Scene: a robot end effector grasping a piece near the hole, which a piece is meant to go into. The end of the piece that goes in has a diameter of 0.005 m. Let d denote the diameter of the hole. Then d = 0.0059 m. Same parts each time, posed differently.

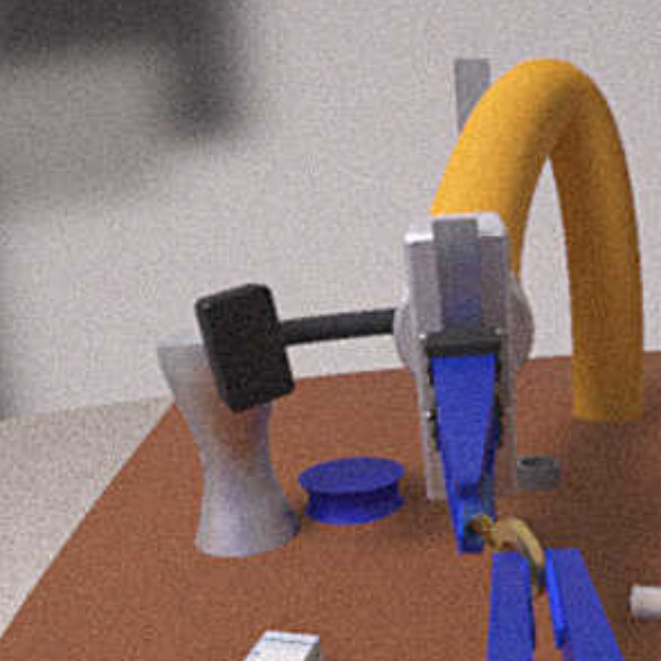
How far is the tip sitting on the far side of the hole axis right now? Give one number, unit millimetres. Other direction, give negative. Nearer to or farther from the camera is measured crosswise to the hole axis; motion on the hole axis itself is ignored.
-4.5
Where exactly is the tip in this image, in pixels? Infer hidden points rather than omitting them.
(479, 521)
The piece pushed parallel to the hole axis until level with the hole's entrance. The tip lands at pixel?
(479, 515)

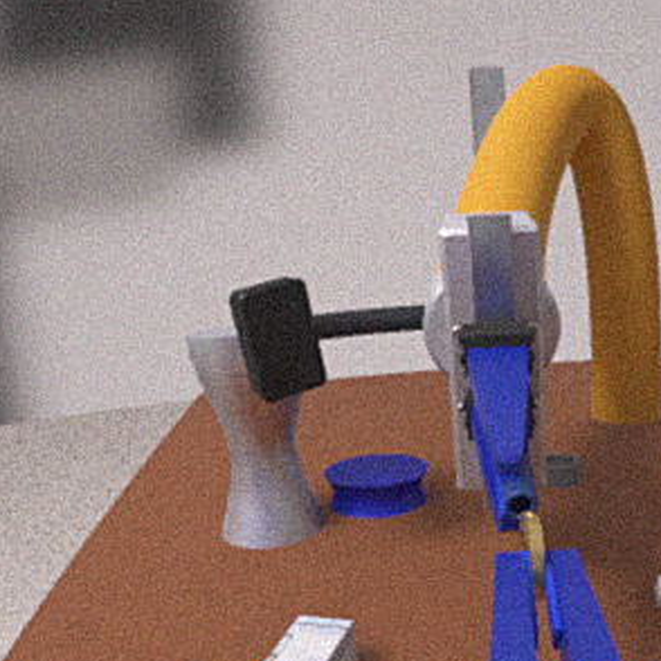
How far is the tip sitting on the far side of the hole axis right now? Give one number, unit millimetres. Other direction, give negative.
-1.0
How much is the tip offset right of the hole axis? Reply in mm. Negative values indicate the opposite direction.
1.5
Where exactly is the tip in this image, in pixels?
(528, 519)
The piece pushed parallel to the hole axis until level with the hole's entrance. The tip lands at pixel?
(526, 503)

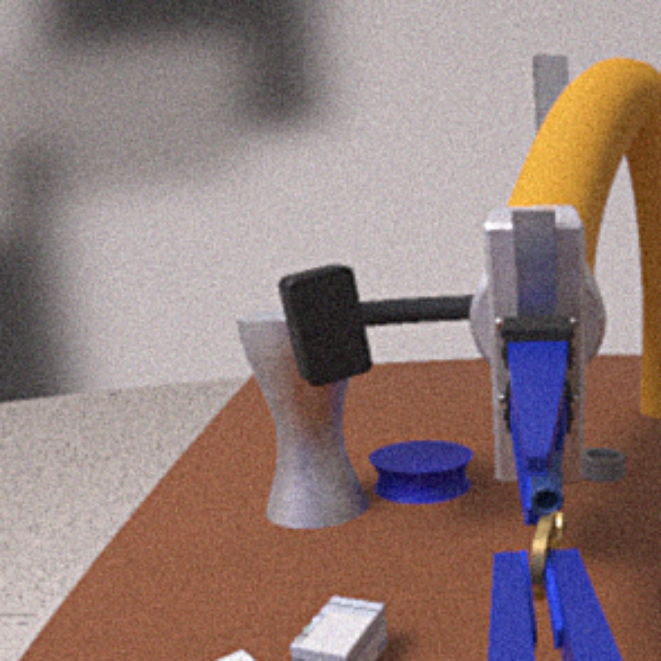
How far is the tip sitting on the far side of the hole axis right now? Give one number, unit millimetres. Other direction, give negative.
-2.0
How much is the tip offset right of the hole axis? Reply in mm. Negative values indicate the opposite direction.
2.9
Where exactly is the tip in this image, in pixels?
(557, 519)
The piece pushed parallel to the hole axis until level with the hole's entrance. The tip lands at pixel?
(557, 495)

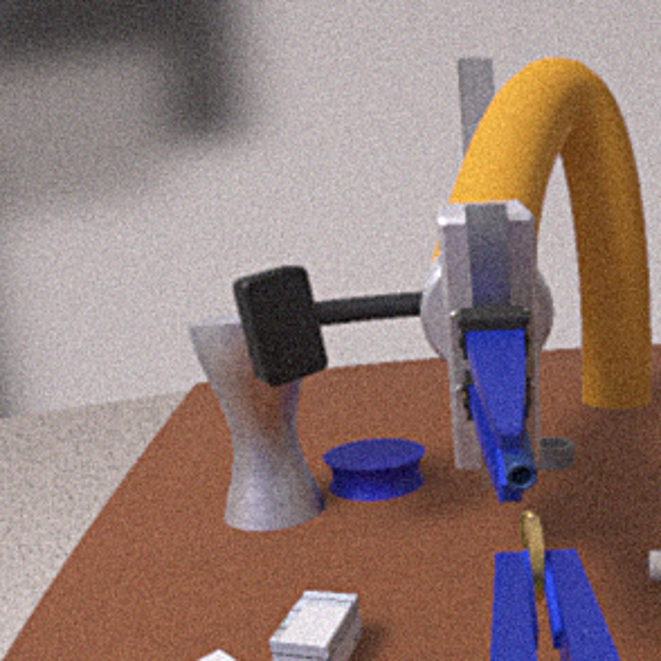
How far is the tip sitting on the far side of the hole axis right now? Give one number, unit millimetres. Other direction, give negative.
0.0
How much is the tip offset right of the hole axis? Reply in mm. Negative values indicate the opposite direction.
0.0
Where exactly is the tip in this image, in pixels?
(528, 519)
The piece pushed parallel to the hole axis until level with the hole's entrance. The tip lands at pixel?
(521, 477)

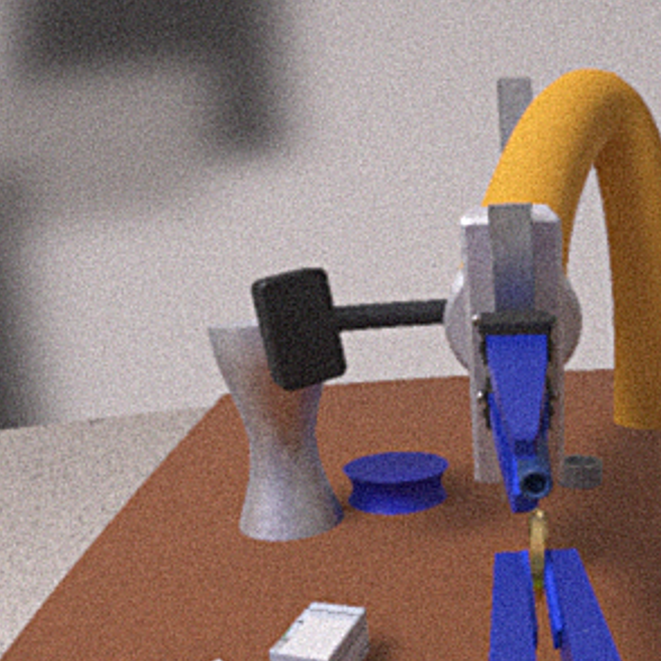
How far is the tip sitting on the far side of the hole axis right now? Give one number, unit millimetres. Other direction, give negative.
4.5
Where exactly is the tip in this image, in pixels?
(538, 516)
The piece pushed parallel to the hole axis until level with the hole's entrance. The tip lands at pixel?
(536, 500)

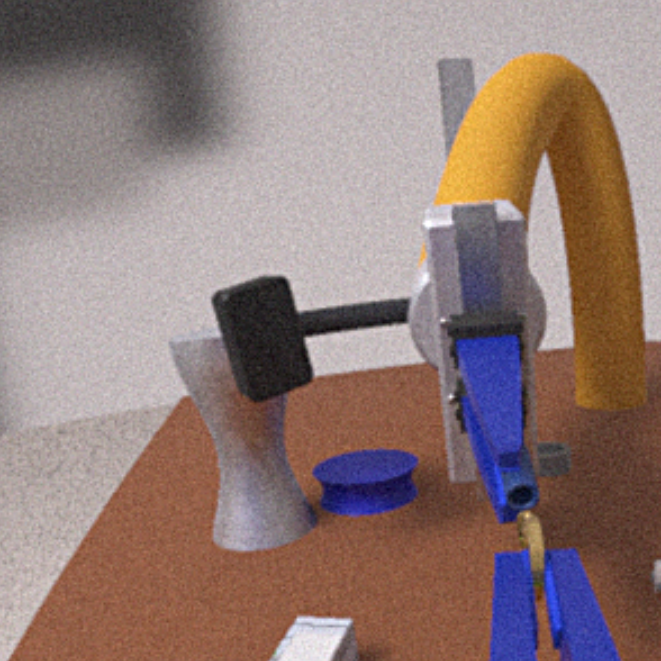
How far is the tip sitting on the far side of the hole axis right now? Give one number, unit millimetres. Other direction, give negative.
1.6
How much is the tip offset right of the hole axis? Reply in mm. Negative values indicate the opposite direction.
-0.3
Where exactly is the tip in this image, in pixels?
(525, 518)
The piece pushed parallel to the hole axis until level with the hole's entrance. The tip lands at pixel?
(522, 502)

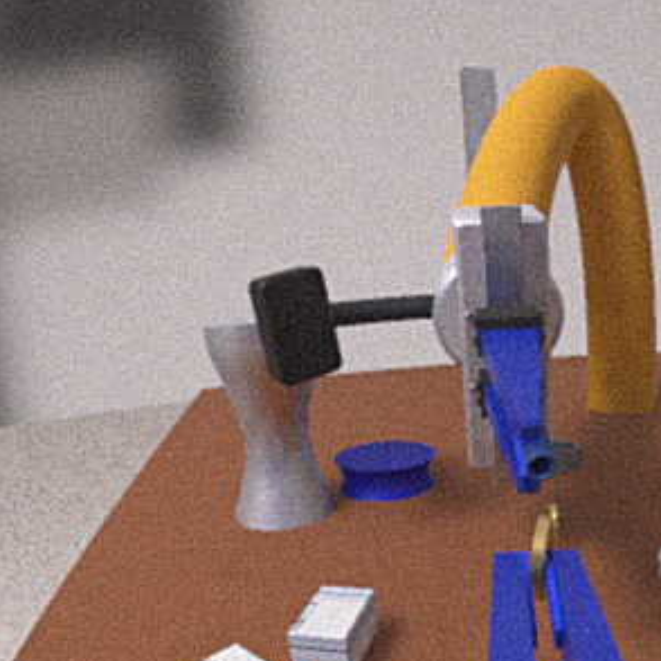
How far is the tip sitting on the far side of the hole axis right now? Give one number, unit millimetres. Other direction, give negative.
-2.1
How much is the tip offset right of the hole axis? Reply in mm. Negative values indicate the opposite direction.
0.5
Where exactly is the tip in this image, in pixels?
(552, 510)
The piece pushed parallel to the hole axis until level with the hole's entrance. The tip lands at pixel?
(541, 461)

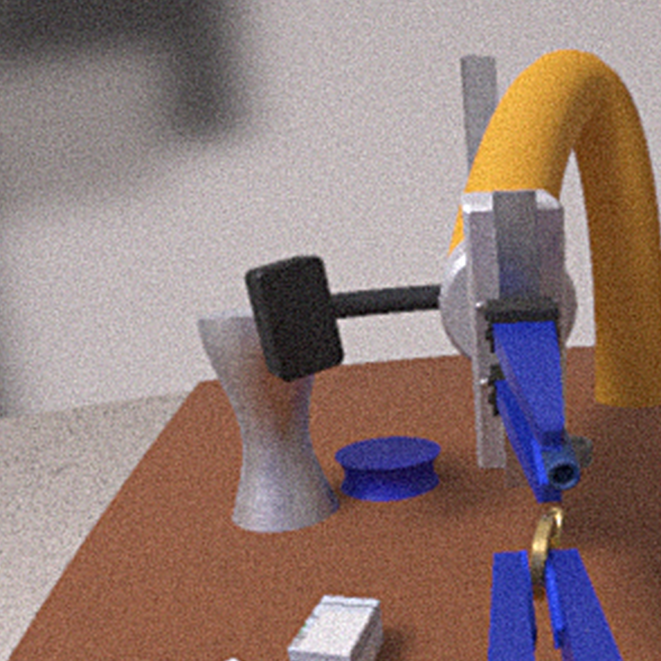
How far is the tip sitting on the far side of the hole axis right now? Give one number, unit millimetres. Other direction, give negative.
4.1
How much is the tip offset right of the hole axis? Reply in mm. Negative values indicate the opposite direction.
-4.3
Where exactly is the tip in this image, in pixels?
(557, 516)
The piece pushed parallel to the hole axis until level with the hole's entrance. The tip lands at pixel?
(551, 492)
